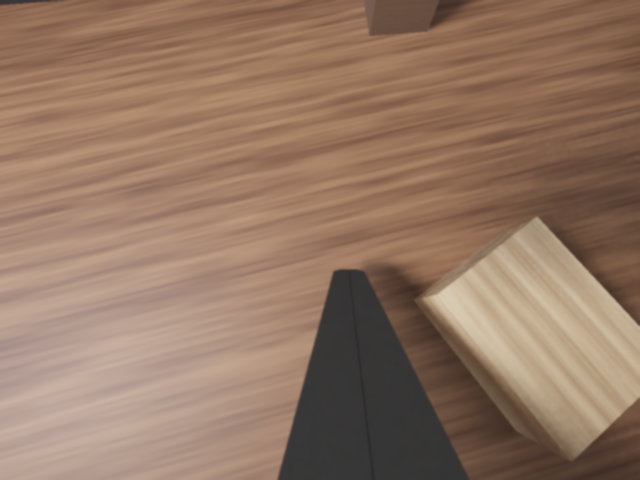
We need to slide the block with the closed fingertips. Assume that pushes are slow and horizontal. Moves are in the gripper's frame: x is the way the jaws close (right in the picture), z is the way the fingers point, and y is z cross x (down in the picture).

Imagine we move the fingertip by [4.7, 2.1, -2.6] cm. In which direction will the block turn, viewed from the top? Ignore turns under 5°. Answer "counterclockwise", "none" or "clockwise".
counterclockwise
